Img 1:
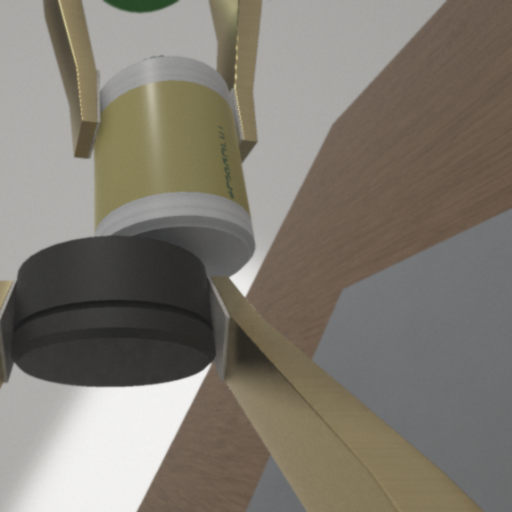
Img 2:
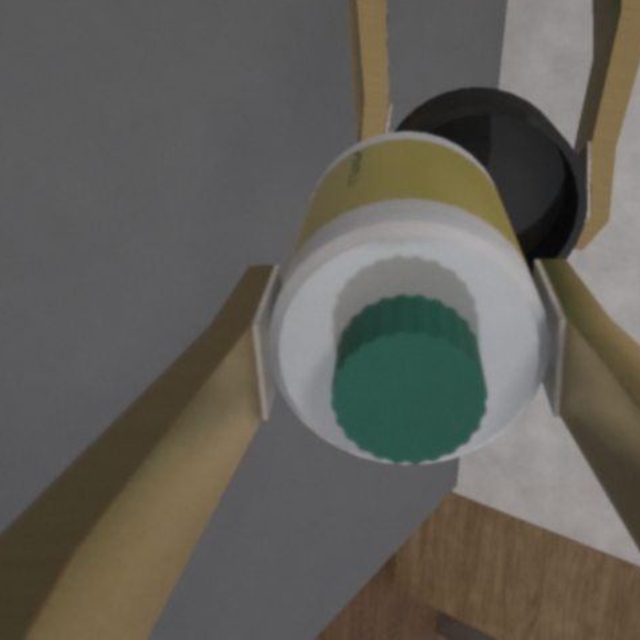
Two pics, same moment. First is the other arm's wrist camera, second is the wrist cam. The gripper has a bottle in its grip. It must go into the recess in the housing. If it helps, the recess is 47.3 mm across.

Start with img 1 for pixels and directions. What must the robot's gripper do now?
Move the bottle 18.1 mm to the left and 6.1 mm toward the viewer. Then push it straight in.
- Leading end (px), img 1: (173,263)
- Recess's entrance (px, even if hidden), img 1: (110,282)
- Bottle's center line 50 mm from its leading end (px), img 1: (162,131)
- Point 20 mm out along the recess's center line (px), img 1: (109,220)
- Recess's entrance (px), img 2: (481,208)
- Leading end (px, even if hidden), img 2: (404,223)
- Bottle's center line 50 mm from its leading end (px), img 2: (407,325)
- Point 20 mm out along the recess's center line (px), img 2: (491,239)
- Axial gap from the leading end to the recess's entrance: 7.7 mm
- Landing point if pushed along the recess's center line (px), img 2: (404,212)
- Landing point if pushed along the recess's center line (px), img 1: (175,287)
